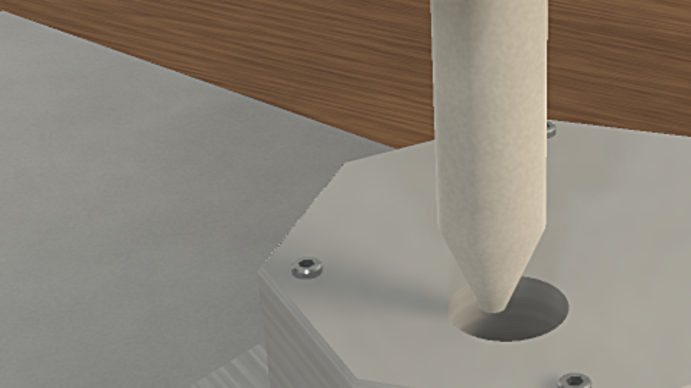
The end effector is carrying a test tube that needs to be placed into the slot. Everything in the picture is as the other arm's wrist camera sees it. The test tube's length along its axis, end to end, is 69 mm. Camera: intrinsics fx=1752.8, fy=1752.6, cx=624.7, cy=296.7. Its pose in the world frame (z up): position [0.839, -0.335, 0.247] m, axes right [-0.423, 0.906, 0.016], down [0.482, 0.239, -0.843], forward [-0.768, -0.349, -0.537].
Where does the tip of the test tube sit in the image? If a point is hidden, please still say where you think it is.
(492,306)
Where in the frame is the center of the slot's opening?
(508,307)
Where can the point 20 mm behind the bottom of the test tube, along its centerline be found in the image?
(491,188)
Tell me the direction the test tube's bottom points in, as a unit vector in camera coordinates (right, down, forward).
[-0.03, 0.85, 0.52]
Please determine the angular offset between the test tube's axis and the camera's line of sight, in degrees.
58
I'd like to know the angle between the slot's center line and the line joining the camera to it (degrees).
57
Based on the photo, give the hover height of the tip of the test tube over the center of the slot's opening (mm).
2.1
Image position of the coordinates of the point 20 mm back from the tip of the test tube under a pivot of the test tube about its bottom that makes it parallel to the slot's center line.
(489,189)
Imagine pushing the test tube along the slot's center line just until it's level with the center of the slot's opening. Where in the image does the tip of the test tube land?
(493,317)
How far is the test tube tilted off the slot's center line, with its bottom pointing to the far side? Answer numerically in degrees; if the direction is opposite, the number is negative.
-1
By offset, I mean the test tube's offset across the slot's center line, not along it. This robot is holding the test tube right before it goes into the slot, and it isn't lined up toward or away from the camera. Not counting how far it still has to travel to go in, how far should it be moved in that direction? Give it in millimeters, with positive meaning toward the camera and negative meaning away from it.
-2.7 mm
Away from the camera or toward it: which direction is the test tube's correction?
Away from the camera.
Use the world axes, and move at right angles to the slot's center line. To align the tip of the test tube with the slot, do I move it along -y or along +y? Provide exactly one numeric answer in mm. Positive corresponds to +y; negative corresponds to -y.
0.7
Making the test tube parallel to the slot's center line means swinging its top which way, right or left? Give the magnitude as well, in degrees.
1 deg left
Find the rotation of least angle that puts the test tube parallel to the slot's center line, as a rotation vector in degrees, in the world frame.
[0, 1, 0]
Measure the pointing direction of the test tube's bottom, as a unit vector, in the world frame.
[0.02, 0.00, -1.00]
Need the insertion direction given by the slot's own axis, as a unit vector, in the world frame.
[0.00, 0.00, -1.00]
